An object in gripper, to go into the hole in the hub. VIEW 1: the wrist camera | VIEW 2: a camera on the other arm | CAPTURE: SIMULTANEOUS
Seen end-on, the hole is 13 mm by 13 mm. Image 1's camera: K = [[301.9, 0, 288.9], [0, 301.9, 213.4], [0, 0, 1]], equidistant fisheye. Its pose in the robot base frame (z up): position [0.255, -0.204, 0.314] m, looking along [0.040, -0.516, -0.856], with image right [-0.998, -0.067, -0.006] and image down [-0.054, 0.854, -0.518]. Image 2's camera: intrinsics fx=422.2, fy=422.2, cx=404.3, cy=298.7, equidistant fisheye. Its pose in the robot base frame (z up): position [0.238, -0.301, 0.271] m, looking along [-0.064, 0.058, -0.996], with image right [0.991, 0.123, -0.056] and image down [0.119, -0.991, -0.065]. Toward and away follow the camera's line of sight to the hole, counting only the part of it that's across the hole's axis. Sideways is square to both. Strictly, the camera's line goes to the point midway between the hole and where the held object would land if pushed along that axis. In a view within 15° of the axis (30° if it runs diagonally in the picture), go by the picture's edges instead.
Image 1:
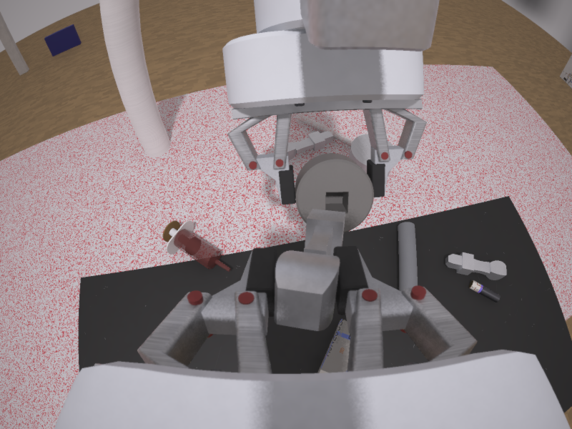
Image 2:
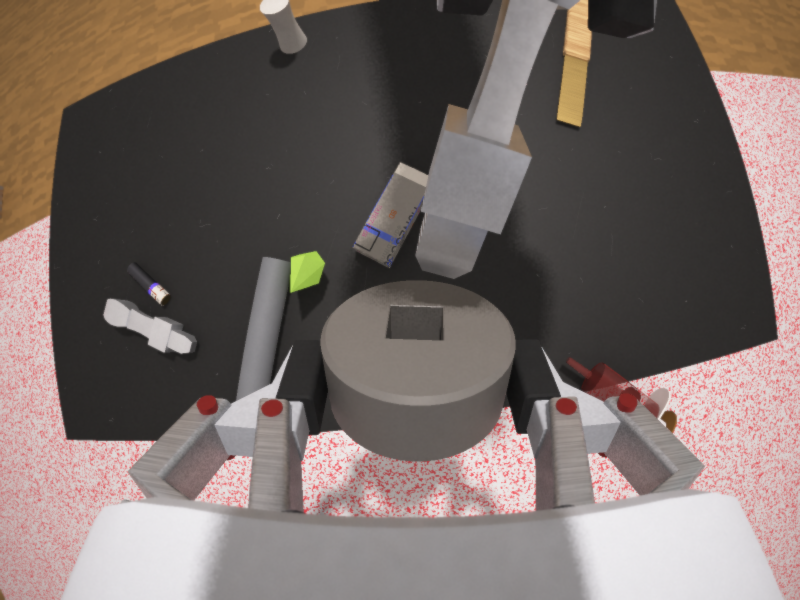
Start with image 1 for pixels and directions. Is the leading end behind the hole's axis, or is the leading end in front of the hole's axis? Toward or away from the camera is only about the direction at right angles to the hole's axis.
Behind
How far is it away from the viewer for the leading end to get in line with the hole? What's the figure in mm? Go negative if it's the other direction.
-3
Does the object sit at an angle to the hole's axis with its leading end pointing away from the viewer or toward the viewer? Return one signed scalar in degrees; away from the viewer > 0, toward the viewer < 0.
11.0
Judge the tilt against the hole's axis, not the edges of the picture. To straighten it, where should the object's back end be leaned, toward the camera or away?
It should be leaned away from the camera.
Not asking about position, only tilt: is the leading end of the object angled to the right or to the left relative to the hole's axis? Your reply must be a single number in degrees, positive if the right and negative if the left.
10.2
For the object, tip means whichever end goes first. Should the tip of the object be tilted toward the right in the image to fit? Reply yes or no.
no
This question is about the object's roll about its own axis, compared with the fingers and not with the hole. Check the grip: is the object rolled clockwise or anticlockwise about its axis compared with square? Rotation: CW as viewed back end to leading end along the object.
Clockwise
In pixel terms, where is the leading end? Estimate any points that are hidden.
(330, 221)
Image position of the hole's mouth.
(337, 203)
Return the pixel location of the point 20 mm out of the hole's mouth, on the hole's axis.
(343, 216)
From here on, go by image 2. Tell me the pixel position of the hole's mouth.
(415, 321)
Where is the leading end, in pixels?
(439, 265)
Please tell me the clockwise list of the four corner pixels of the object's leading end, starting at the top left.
(424, 252), (454, 260), (453, 278), (422, 270)
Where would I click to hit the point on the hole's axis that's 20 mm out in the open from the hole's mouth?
(416, 245)
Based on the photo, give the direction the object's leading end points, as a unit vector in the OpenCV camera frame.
[-0.23, 0.74, 0.64]
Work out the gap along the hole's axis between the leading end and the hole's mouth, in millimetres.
12
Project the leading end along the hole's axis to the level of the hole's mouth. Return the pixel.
(437, 308)
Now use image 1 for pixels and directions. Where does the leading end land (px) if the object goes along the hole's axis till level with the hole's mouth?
(328, 212)
